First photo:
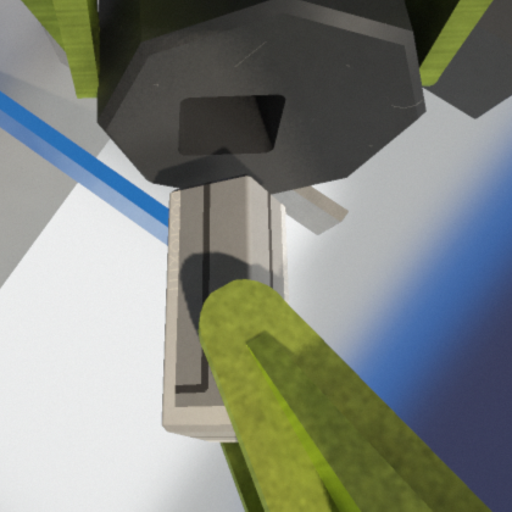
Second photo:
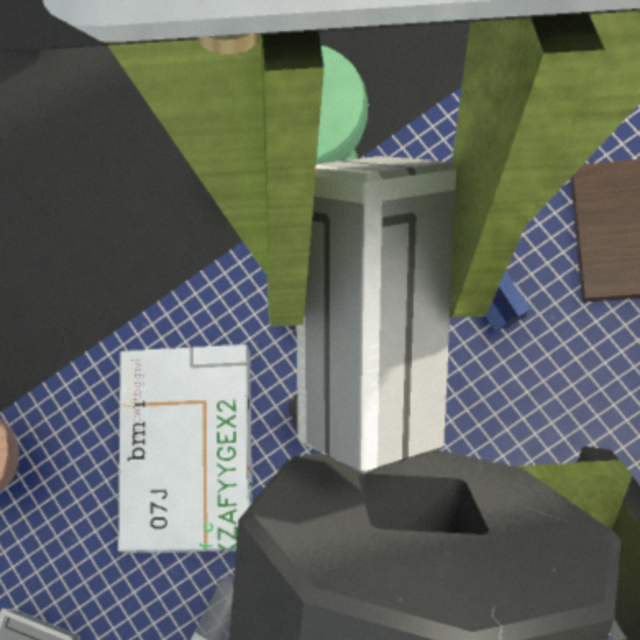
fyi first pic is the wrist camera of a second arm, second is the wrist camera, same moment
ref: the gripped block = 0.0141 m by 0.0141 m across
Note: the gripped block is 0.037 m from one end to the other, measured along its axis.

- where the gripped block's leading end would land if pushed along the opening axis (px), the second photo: (362, 498)
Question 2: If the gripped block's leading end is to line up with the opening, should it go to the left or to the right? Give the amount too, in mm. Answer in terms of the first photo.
right, 1.2 mm
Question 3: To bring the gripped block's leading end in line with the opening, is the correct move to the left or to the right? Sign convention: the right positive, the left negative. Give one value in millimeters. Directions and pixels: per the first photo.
+1.2
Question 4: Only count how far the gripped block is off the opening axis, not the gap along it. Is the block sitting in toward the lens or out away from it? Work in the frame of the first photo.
out
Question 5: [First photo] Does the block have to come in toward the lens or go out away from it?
in
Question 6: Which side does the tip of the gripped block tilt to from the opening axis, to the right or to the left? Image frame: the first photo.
right
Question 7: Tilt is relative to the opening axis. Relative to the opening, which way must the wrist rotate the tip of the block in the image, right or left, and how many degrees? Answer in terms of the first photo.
Left, 4.7 degrees
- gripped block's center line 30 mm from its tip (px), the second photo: (373, 220)
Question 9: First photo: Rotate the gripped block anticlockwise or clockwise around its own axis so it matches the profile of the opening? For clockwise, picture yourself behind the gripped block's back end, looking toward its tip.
clockwise
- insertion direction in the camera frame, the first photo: [0.00, -0.86, 0.51]
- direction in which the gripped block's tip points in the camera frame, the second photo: [0.06, 0.92, 0.38]
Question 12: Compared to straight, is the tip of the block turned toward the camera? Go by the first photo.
Yes
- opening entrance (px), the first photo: (229, 127)
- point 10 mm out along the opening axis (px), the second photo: (431, 437)
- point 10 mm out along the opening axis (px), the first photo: (234, 181)
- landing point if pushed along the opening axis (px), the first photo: (223, 155)
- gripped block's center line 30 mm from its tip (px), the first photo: (228, 387)
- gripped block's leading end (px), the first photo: (227, 196)
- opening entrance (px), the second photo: (420, 502)
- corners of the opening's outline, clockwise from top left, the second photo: (356, 472), (464, 478), (491, 535), (371, 529)
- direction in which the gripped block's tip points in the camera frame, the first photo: [0.06, -0.91, 0.41]
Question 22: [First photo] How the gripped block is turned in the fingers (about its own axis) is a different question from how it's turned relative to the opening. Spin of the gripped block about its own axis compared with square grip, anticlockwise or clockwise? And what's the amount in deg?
anticlockwise, 31.6°
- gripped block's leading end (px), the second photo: (369, 447)
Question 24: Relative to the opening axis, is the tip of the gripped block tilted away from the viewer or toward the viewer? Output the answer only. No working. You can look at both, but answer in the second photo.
toward
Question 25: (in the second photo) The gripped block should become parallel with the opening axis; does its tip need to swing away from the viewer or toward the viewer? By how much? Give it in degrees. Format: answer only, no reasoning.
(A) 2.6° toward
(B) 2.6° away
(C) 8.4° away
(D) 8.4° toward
B
